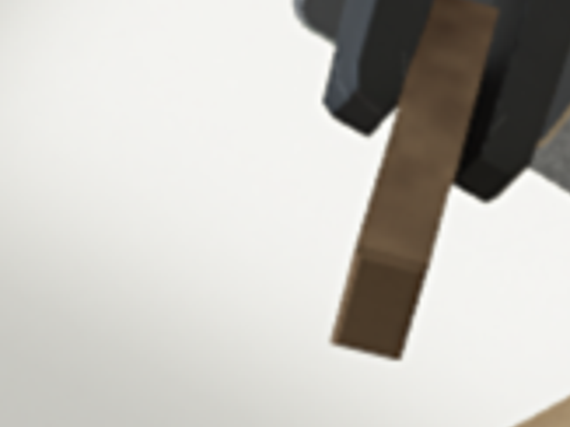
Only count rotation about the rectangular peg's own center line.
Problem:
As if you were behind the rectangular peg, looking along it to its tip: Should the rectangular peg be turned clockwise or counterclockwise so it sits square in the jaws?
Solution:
counterclockwise
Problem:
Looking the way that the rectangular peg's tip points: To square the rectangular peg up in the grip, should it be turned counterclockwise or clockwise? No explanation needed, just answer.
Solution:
counterclockwise
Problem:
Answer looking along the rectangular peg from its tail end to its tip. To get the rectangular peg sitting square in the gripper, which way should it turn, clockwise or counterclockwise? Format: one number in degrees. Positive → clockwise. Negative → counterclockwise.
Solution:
-20
